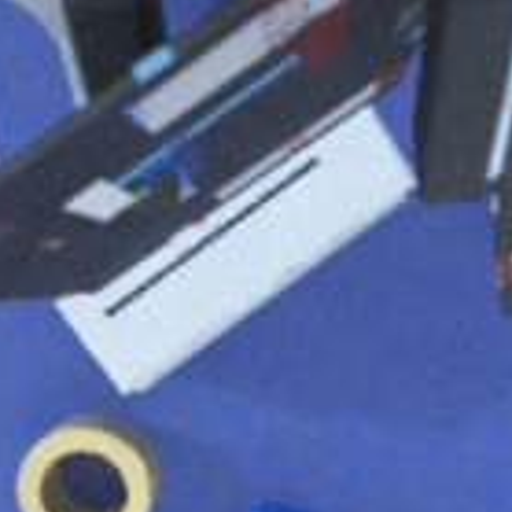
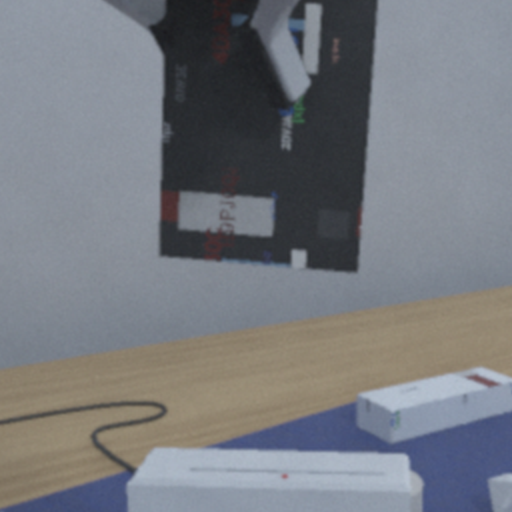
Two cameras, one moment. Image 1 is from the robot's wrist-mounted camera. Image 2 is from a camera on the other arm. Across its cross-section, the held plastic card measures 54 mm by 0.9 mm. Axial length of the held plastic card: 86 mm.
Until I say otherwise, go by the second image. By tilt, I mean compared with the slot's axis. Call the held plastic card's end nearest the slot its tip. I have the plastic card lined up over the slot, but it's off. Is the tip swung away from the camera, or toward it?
Away from the camera.
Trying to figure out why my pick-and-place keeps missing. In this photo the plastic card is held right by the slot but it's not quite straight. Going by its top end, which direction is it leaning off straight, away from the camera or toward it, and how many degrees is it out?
Toward the camera, 2.3°
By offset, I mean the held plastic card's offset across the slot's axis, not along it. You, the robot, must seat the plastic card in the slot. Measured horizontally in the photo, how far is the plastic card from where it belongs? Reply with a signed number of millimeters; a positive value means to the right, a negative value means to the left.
-8.0 mm
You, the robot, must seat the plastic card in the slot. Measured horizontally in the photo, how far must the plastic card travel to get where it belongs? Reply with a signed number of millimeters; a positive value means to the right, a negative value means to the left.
+8.0 mm
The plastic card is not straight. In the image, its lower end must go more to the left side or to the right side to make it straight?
right
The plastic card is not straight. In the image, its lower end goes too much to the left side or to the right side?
left
